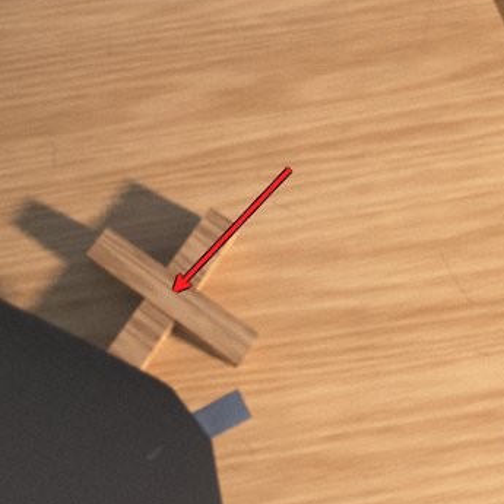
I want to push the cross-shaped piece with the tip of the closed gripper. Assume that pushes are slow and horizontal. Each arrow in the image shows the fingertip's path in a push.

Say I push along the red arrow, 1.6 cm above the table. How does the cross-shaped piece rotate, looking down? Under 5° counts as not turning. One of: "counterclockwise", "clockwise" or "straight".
straight
